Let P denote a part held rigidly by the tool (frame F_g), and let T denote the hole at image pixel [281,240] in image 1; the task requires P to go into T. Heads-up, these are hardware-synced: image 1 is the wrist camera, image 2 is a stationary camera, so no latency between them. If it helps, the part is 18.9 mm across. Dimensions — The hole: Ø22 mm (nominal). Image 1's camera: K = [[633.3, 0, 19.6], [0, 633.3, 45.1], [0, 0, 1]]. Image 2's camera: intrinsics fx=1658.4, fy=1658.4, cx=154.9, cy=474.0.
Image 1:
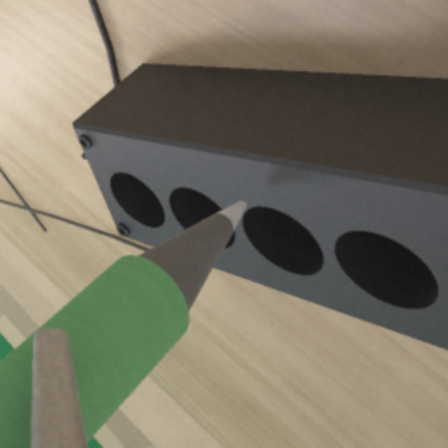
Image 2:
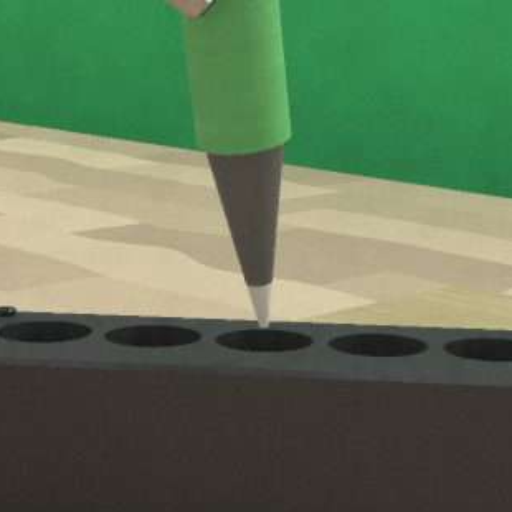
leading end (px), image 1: [243, 204]
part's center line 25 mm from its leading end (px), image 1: [189, 256]
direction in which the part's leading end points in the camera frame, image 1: [0.70, -0.31, 0.64]
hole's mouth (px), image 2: [264, 340]
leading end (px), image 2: [264, 326]
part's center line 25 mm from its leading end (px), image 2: [251, 214]
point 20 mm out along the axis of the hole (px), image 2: [266, 251]
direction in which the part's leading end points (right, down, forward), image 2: [0.13, 0.87, 0.47]
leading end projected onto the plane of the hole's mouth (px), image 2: [263, 358]
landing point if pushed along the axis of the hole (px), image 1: [257, 186]
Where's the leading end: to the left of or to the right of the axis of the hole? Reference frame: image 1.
left
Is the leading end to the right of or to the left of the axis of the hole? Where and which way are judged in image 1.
left
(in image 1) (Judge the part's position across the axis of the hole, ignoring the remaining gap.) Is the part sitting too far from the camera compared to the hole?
No
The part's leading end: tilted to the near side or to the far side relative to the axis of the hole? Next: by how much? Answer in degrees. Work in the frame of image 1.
13 degrees to the far side
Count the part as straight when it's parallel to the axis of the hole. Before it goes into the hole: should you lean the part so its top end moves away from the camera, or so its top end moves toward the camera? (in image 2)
away
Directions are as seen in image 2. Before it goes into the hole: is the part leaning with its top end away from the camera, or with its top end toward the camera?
toward
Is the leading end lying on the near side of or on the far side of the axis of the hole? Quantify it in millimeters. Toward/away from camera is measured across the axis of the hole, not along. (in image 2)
17 mm to the near side
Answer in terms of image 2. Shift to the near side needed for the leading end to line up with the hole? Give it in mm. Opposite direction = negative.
-17
